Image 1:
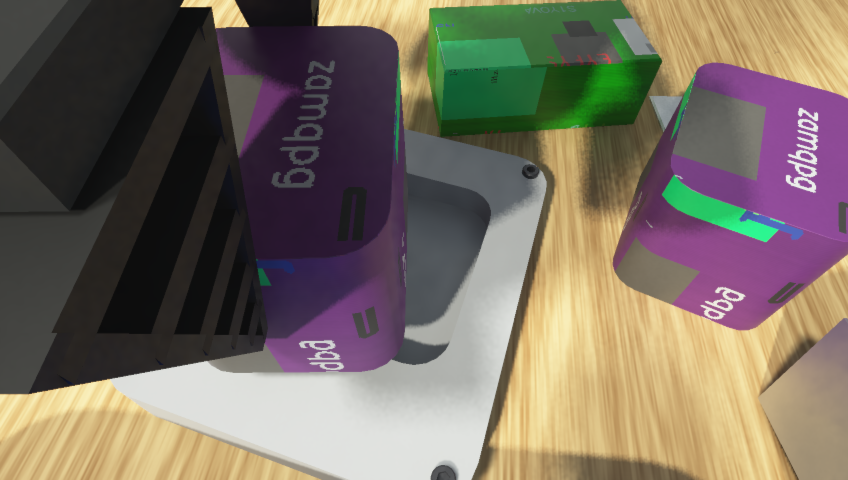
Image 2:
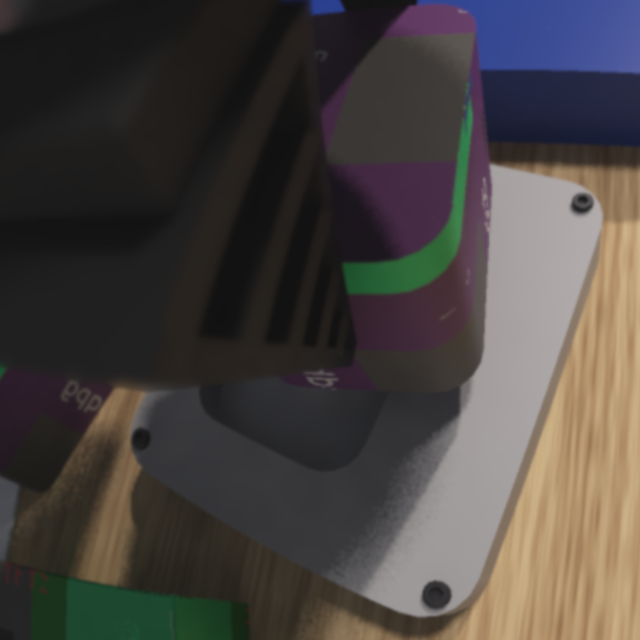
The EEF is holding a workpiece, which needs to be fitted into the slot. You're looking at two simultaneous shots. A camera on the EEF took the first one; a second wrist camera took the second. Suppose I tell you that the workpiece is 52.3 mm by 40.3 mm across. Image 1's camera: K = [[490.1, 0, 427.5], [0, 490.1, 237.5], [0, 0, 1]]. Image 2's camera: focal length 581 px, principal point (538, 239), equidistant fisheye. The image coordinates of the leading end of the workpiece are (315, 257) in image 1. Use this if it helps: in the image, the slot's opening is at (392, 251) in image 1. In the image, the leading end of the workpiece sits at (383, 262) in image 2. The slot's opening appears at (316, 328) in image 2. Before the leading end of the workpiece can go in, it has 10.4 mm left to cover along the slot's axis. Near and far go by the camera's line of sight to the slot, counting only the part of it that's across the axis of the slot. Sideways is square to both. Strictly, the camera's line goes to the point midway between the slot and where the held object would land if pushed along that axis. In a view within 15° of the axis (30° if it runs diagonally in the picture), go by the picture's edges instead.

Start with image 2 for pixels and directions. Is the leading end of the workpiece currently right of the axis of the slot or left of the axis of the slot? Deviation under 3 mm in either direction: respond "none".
right
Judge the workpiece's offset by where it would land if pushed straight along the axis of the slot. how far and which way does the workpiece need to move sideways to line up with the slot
18.5 mm left
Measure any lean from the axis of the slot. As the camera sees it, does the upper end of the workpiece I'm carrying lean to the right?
Yes
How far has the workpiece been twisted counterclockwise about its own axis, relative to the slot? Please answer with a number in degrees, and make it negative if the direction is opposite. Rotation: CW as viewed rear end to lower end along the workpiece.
19
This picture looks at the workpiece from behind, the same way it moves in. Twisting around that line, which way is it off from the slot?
Counterclockwise.
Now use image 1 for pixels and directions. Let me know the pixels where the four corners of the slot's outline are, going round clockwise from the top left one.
(358, 160), (497, 196), (439, 375), (264, 318)
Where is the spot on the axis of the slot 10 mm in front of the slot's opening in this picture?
(391, 226)
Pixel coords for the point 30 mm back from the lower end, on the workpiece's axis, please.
(281, 160)
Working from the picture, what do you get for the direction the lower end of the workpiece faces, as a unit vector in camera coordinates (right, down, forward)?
[0.01, 0.59, 0.81]
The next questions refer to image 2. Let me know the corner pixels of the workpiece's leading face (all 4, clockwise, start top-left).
(317, 165), (494, 159), (482, 393), (259, 384)
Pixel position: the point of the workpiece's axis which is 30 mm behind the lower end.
(341, 151)
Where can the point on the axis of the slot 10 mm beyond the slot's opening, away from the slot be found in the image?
(298, 304)
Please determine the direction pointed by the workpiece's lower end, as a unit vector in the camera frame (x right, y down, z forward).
[0.01, 0.59, 0.81]
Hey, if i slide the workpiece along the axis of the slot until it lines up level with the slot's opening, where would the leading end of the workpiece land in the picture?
(397, 289)
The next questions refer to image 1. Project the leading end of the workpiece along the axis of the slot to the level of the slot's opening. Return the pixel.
(322, 282)
